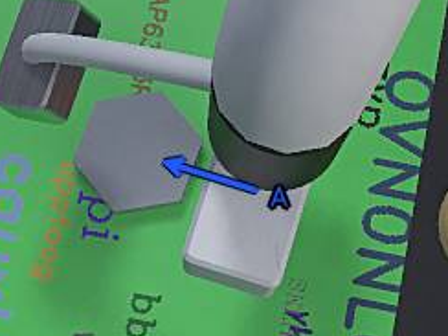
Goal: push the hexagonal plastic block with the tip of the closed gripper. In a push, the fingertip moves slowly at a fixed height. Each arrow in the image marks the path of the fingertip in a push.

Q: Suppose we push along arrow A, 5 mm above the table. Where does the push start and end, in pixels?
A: From (255, 190) to (166, 162)

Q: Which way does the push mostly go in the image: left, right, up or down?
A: left

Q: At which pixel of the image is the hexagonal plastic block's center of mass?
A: (138, 152)

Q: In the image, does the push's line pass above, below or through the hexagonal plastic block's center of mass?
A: Through it

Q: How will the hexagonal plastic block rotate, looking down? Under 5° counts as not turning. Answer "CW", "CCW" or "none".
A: none
